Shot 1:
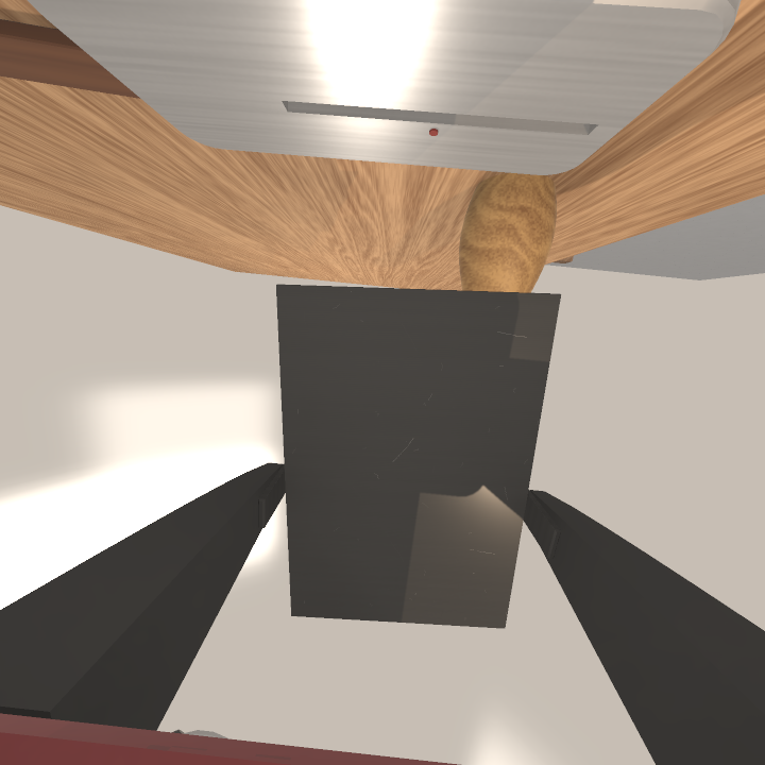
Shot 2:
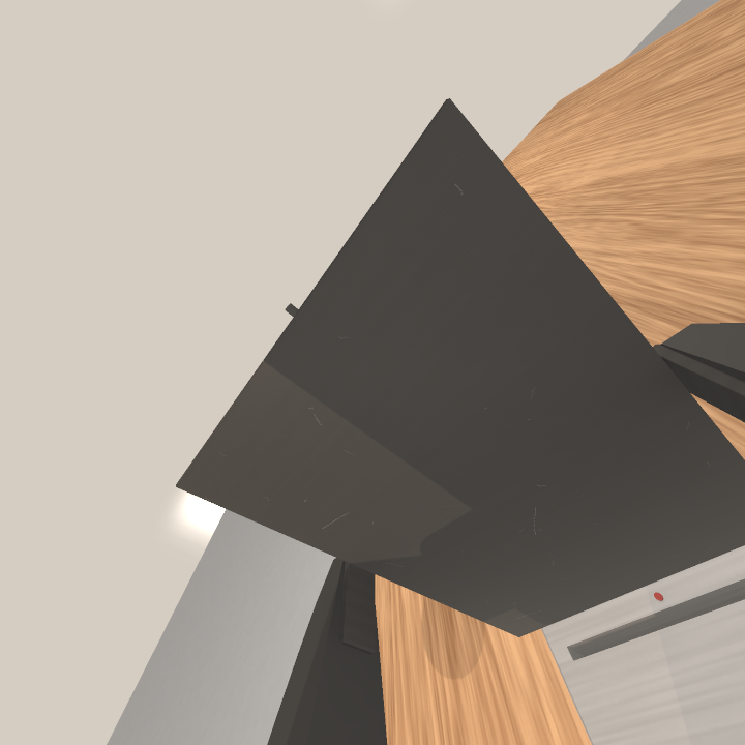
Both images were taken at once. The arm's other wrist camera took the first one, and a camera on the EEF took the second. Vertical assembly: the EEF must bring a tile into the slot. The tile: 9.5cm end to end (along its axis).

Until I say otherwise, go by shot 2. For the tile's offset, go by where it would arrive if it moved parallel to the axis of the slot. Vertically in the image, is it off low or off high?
Low

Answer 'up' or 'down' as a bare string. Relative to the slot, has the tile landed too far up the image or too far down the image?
down

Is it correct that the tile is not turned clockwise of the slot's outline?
No

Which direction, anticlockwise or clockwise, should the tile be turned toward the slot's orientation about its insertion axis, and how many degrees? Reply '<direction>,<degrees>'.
anticlockwise,2

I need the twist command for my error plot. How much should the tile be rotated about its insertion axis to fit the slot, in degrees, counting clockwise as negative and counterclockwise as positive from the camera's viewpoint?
2°

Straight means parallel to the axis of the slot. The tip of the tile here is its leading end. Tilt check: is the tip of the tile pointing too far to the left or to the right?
right
